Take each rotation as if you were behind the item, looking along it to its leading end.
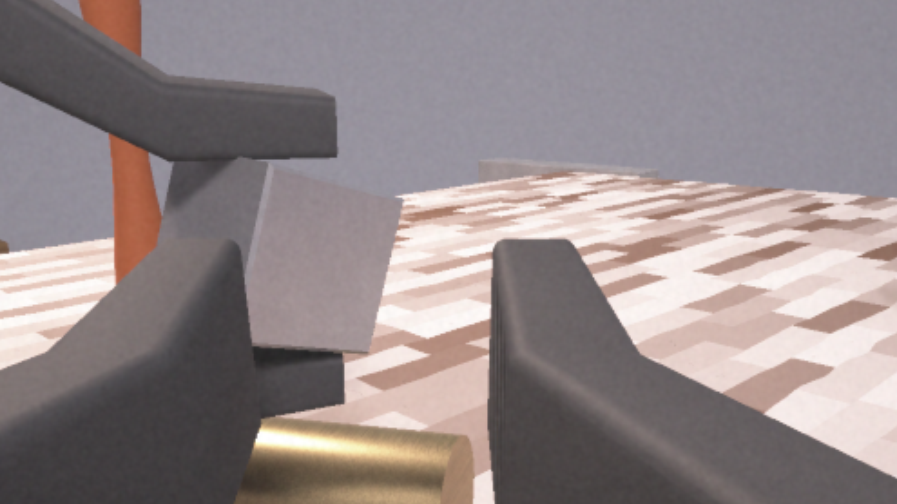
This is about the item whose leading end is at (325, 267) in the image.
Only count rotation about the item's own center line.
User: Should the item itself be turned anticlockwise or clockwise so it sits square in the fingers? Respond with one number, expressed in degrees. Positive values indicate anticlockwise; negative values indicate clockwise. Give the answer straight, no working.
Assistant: -17.8
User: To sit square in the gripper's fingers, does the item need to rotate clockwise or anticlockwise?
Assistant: Clockwise
